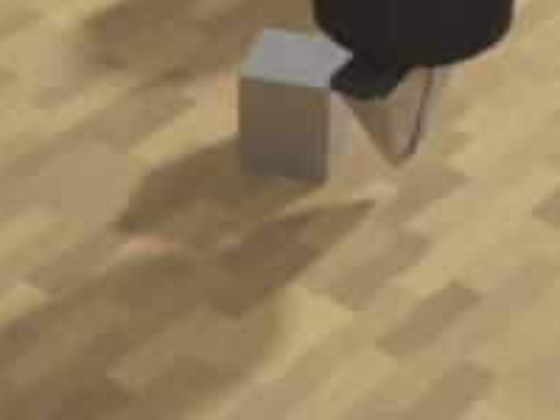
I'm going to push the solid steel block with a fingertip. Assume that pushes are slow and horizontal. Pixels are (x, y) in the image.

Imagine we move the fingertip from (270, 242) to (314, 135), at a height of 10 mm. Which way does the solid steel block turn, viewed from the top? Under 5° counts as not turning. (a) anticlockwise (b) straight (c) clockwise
a
